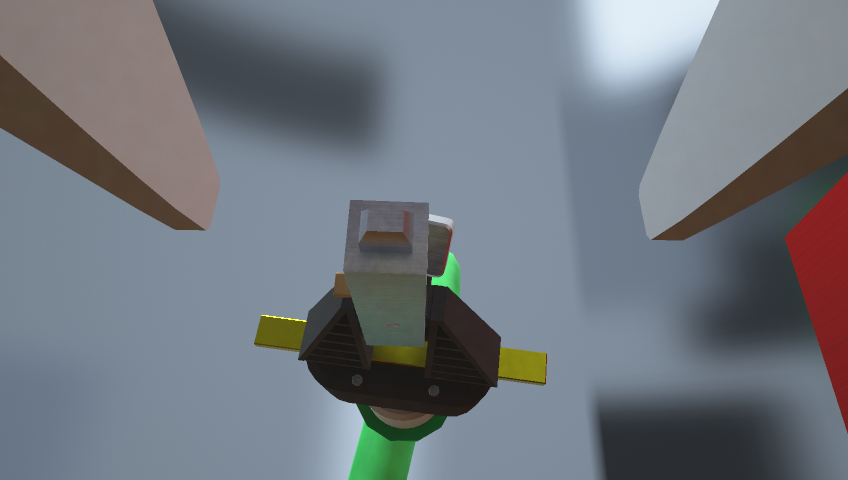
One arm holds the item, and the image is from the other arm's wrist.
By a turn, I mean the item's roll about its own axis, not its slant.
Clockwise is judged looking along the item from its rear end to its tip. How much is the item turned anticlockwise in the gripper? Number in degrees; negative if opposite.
-6

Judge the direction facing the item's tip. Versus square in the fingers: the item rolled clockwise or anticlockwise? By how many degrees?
6° anticlockwise

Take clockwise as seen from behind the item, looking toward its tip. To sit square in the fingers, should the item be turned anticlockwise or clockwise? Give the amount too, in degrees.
6° anticlockwise
